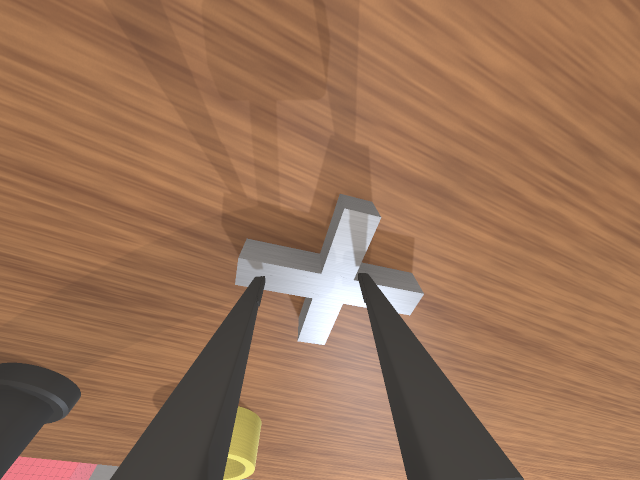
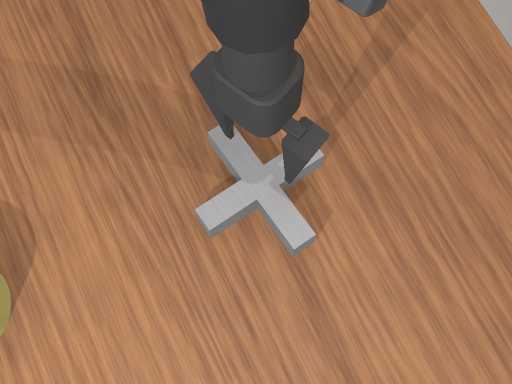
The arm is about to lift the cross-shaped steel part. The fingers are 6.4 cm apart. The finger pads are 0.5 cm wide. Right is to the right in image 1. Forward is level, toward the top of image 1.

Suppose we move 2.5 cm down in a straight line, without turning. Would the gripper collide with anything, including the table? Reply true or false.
true
